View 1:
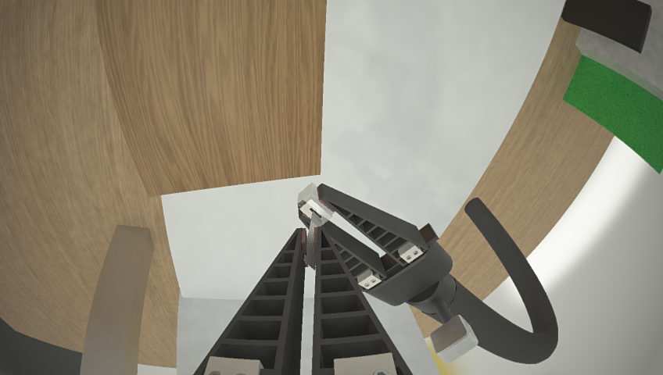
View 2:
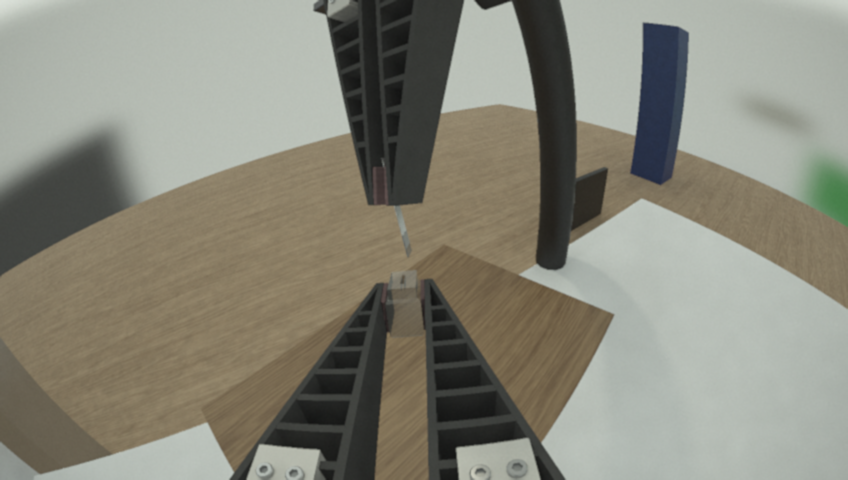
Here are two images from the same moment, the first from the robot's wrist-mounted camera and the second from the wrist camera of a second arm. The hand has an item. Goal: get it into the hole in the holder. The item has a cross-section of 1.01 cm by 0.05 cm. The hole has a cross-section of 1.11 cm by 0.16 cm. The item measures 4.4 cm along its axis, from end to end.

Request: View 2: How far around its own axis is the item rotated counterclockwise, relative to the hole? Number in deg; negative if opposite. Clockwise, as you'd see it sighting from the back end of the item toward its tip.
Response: -7
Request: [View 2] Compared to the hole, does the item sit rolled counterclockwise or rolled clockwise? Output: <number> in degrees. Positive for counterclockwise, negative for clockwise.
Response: -7
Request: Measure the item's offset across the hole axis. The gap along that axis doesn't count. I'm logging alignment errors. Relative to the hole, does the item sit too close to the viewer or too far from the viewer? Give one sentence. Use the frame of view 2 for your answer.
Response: It sits too far from the viewer.
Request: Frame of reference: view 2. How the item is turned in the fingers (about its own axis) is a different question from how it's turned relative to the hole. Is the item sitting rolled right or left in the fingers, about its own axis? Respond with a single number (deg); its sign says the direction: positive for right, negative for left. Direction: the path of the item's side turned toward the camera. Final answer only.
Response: 32
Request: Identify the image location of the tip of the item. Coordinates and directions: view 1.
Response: [317, 215]
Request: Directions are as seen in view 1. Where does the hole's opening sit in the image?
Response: [315, 213]
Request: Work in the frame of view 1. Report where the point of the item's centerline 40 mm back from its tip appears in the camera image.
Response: [310, 259]
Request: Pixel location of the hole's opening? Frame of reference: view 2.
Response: [402, 279]
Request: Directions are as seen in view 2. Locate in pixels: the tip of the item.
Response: [409, 253]
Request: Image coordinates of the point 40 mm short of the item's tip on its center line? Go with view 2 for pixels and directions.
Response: [387, 167]
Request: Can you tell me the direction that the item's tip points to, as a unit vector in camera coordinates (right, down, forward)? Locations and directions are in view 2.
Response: [0.24, 0.94, 0.24]
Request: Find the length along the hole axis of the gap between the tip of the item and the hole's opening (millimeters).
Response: 10.8 mm
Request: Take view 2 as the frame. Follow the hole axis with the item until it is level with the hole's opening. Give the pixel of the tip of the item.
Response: [412, 276]
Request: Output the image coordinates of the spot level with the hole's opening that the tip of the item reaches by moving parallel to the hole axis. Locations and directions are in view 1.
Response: [317, 207]
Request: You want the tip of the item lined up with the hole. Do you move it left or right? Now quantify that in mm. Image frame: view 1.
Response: Left, 1.1 mm
